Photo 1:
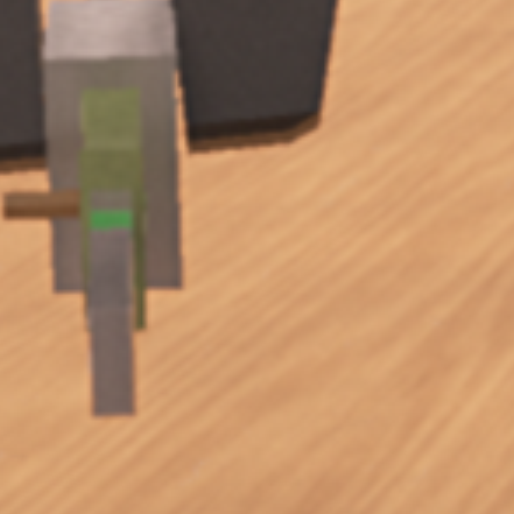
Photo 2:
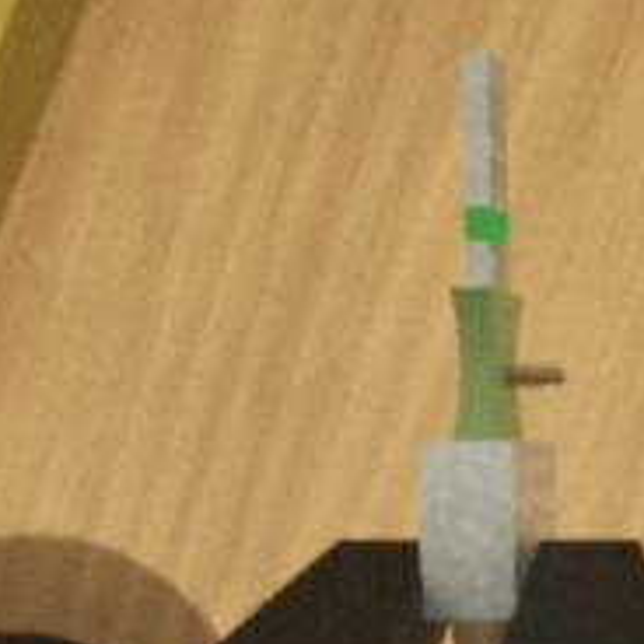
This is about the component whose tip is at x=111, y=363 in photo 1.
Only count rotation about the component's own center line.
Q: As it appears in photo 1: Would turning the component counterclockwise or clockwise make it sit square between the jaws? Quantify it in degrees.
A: counterclockwise, 4°
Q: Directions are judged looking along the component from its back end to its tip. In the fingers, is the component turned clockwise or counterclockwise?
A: counterclockwise
